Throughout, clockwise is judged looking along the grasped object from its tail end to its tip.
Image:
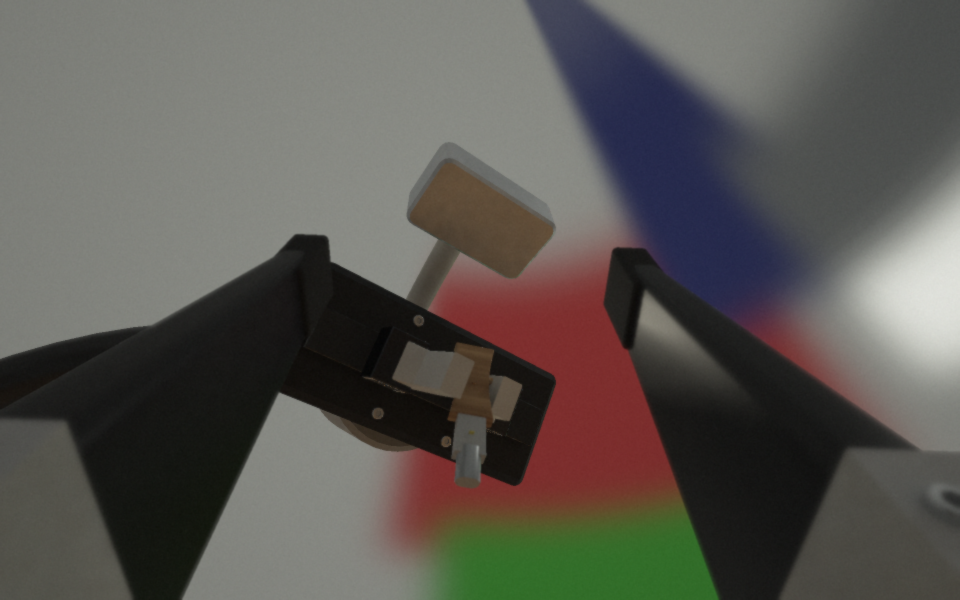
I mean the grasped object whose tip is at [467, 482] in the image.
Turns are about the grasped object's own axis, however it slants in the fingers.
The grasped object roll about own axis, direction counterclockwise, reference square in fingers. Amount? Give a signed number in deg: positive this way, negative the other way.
-21
